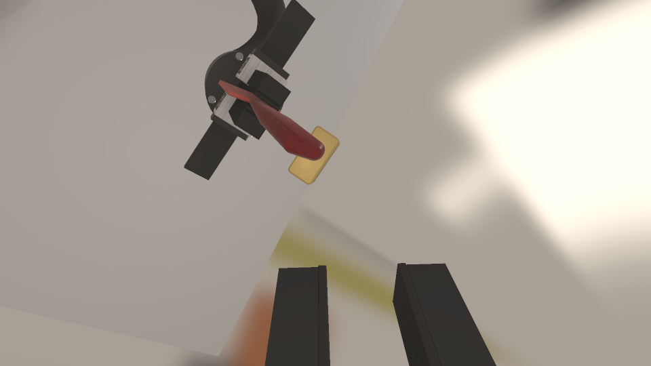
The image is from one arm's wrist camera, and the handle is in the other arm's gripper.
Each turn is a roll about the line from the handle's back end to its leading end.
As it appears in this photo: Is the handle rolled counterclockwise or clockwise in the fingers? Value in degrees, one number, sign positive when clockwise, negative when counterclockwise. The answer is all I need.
-13
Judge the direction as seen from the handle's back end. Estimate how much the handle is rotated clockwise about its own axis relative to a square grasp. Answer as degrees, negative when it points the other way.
13
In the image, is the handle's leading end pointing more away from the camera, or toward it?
toward
